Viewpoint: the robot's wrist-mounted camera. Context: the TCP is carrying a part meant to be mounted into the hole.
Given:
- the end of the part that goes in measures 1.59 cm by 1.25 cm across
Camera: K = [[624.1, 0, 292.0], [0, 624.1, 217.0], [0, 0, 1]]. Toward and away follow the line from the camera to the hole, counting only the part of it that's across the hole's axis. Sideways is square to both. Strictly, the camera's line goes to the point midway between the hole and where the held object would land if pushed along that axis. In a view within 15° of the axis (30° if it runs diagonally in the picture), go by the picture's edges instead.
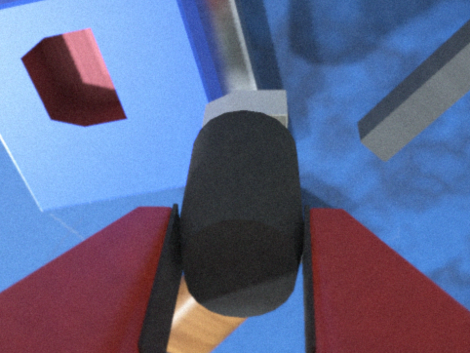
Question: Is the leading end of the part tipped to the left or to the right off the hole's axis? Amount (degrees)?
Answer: 1° left
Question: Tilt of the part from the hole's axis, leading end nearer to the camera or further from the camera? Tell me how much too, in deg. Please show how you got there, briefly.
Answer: Leading end at [246, 135]
30 mm back along its center line: [241, 251]
If it were straight, that would be at [235, 257]
The difference has a component of 7.0 px nearer to the camera
At about 6.3 px/mm, that's 7.0 / 6.3 = 1.1 mm
Its back end leans asin(1.1 / 30) = 2° that way, so its leading end points further from the camera
So: 2° further
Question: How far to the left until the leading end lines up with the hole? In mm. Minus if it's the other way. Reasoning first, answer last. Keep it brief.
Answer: Leading end at [246, 135], hole at [72, 82]
Gap along the axis ≈ 7.4 mm
Pushed straight in, it lands at [248, 113]
Its miss has a component of 176.6 px to the right
Scale that way ≈ 6.13 px/mm
Offset = 176.6 / 6.13 = 28.8 mm
So: 28.8
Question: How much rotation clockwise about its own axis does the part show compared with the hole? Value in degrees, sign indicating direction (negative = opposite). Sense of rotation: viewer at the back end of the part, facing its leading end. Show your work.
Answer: Across its leading end, its midline runs from [207, 135] to [285, 135]
Matched to the hole, that would run from [209, 142] to [284, 127]
So it's rolled about 12° clockwise
So: 12
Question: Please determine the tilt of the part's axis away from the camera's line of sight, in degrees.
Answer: 28
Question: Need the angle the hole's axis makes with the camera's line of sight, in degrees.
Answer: 31
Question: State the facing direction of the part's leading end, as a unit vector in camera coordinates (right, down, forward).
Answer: [-0.04, -0.59, 0.81]
